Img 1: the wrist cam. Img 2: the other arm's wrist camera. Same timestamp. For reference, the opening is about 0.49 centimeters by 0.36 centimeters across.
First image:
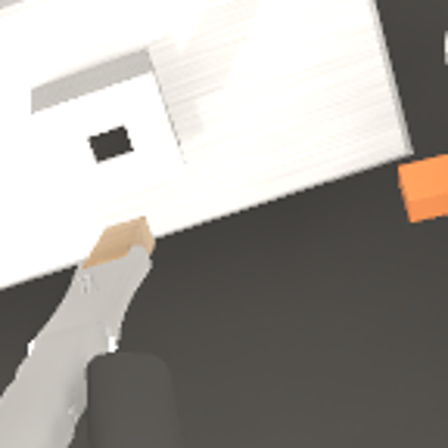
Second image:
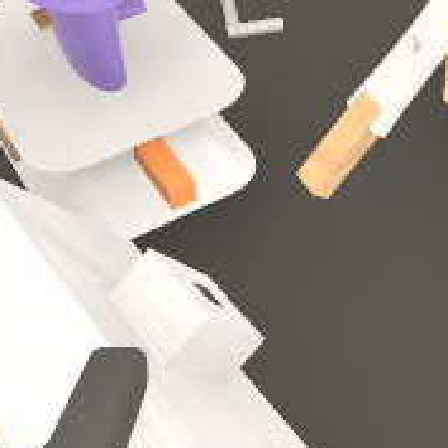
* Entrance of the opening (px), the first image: (110, 144)
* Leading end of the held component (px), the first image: (130, 235)
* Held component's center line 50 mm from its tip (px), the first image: (37, 413)
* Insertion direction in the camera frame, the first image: [0.00, -0.48, 0.88]
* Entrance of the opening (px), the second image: (207, 294)
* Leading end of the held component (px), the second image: (311, 186)
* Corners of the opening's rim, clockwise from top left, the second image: (191, 280), (206, 287), (224, 308), (209, 301)
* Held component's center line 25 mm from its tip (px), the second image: (426, 43)
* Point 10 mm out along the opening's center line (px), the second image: (252, 241)
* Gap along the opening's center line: 21.3 mm
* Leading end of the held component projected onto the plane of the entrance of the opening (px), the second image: (217, 297)
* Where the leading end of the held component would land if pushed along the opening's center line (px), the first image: (118, 161)
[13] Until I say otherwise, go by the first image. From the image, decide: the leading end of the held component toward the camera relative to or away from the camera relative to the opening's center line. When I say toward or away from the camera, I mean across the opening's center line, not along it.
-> Away
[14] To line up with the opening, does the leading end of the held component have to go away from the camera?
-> No
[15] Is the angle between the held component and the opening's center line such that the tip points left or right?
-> Right
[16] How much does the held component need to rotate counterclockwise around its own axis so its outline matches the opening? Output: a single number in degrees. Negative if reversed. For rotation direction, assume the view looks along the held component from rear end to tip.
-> -1
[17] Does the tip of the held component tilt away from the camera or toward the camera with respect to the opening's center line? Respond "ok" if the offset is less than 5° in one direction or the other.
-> Away
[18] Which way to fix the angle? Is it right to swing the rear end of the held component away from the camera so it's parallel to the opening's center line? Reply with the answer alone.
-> Yes
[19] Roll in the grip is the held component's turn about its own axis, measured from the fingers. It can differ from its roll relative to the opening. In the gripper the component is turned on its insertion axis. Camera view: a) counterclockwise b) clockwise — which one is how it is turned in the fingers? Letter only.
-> a
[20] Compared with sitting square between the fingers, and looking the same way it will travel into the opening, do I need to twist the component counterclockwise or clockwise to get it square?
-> clockwise
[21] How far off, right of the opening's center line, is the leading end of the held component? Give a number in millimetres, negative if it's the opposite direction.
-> 0.7
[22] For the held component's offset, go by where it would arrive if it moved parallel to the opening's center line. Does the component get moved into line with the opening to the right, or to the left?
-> left
